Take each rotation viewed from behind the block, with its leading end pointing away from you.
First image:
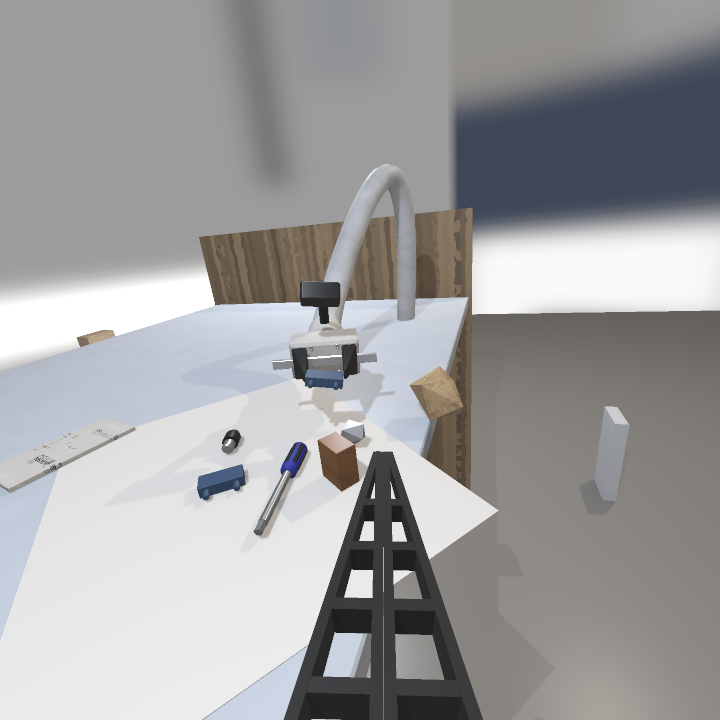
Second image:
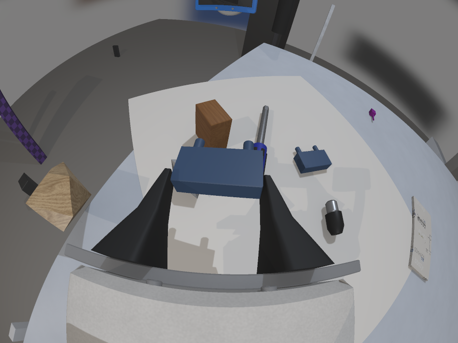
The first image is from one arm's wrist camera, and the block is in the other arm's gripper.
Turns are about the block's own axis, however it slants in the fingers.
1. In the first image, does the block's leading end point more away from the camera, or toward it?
Toward
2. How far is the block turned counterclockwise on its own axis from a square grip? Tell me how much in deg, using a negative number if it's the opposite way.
7
